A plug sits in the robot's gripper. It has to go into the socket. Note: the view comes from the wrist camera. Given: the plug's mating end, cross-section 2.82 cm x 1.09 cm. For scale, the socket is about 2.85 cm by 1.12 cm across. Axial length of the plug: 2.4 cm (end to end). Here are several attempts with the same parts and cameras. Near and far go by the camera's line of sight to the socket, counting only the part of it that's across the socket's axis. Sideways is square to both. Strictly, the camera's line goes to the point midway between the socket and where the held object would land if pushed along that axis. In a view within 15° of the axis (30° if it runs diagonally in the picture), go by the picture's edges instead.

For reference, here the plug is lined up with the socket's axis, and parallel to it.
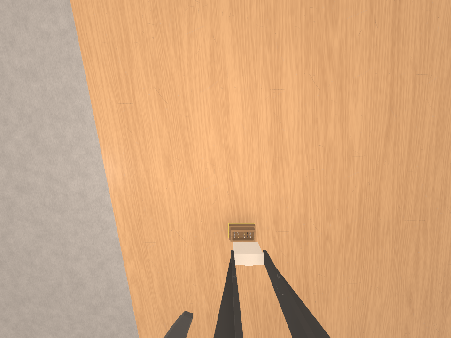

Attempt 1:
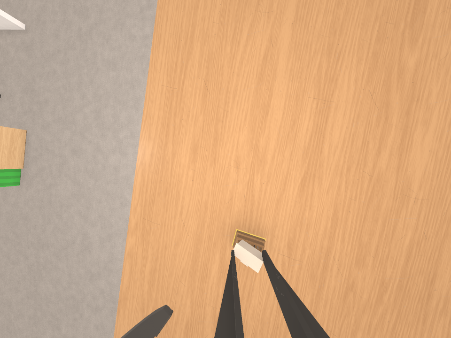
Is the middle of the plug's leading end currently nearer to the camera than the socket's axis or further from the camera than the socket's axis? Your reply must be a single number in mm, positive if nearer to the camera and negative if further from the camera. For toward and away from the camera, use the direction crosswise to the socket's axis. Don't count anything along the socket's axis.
-0.8
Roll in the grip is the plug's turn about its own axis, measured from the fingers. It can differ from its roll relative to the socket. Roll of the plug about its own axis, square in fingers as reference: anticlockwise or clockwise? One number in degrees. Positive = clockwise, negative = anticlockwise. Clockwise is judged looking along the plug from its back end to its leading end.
29
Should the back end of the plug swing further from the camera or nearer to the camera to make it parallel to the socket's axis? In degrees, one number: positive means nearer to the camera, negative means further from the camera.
-9
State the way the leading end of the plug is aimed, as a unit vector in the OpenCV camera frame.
[0.33, 0.25, 0.91]

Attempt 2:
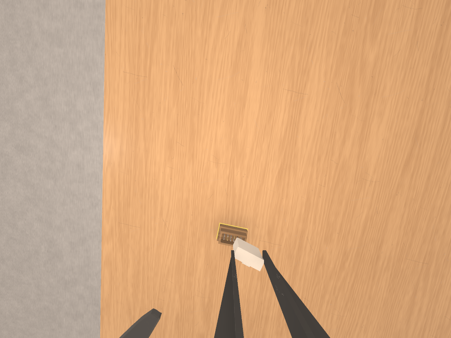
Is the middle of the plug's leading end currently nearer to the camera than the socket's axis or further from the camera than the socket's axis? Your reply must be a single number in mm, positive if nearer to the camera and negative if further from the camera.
-5.6
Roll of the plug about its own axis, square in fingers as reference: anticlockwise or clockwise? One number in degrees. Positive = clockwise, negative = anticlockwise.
27
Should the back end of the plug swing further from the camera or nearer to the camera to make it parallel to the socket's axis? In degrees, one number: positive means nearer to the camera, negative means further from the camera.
-1
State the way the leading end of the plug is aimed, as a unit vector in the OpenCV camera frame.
[0.01, 0.04, 1.00]

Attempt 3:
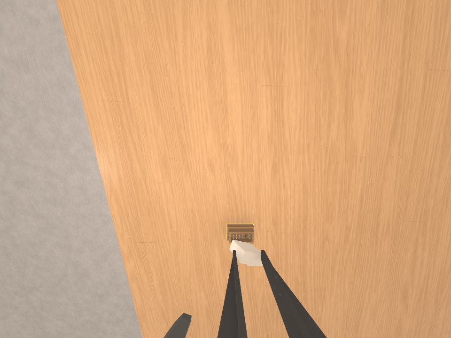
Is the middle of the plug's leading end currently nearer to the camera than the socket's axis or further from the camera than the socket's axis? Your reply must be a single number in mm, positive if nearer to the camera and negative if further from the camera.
4.3
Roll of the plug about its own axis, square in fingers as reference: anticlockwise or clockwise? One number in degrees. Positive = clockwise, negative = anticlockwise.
24
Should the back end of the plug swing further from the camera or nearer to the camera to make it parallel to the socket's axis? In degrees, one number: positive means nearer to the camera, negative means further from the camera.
6
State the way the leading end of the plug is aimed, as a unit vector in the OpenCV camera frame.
[-0.44, -0.05, 0.90]

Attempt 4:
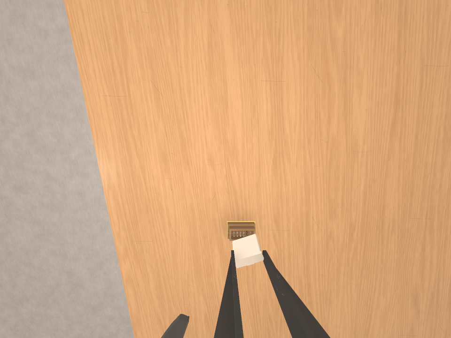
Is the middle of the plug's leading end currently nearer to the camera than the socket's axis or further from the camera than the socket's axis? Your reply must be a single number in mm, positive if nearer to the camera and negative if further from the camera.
1.6
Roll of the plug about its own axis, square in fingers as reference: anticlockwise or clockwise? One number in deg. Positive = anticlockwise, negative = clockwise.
22
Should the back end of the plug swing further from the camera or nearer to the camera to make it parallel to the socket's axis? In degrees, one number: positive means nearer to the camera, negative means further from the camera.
24
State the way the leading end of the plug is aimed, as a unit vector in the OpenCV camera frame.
[-0.04, -0.41, 0.91]

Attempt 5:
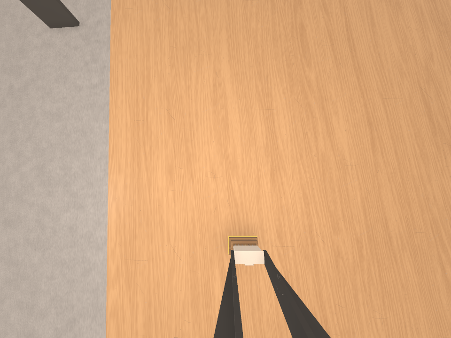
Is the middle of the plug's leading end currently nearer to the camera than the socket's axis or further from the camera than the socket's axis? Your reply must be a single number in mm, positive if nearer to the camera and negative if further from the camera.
0.0
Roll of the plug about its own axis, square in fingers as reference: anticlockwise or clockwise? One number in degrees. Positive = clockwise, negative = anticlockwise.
0
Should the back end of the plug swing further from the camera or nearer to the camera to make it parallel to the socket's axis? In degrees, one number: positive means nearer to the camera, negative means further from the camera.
0
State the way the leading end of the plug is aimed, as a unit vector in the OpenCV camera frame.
[0.00, 0.26, 0.97]

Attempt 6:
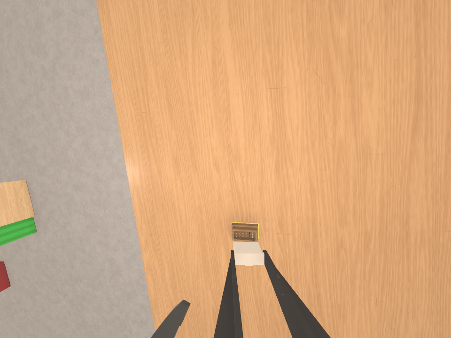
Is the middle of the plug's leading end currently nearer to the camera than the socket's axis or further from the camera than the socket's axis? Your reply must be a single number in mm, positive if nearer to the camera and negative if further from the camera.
-0.5
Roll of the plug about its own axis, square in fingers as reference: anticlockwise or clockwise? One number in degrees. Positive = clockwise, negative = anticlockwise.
0
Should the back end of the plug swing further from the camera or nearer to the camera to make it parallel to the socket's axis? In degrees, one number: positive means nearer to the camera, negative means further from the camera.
1
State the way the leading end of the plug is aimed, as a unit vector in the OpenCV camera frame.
[0.00, 0.00, 1.00]
